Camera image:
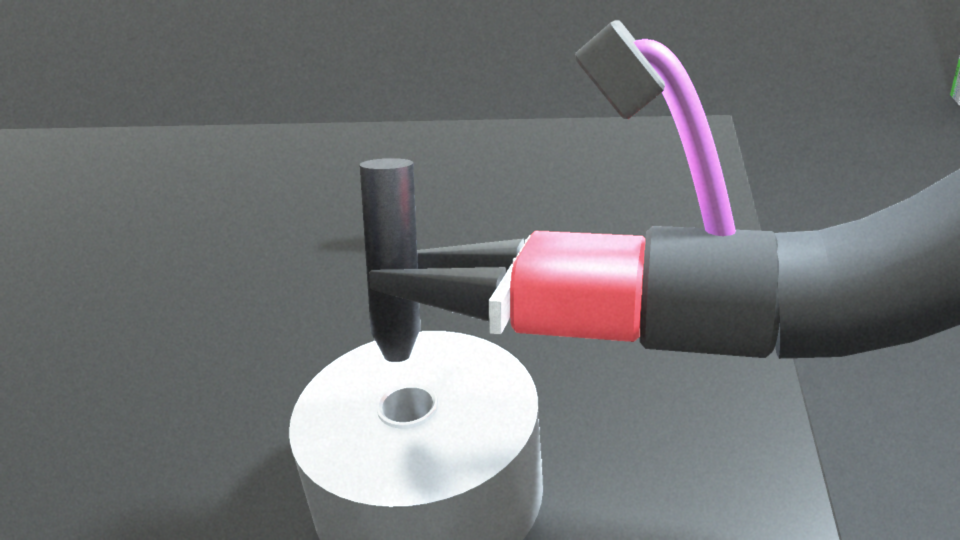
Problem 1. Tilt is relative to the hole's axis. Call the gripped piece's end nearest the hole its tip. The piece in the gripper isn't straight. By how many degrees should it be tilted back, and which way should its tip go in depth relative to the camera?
14°, tip away from the camera
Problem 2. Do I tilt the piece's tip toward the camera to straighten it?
No.
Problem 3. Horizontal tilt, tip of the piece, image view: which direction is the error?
Left
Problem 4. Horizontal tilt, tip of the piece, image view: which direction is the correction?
Right
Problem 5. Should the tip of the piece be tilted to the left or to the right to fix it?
The tip should be tilted to the right.
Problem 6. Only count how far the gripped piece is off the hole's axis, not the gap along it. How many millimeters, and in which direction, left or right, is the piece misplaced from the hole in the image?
1.0 mm, left
